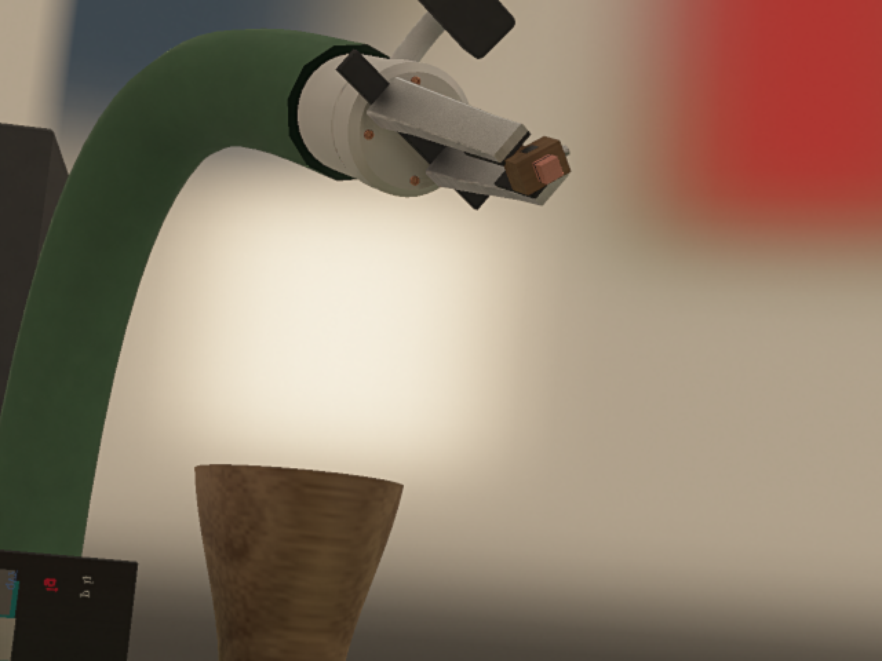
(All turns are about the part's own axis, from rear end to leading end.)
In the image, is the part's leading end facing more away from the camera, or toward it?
Toward

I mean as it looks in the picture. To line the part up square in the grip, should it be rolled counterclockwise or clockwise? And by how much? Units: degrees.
Counterclockwise, 22°

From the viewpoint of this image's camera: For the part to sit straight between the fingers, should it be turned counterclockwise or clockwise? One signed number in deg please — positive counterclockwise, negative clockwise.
22

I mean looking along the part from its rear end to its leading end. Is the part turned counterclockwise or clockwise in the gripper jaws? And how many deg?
Counterclockwise, 22°

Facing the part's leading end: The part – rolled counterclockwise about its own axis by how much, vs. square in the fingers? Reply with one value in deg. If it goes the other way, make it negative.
-22
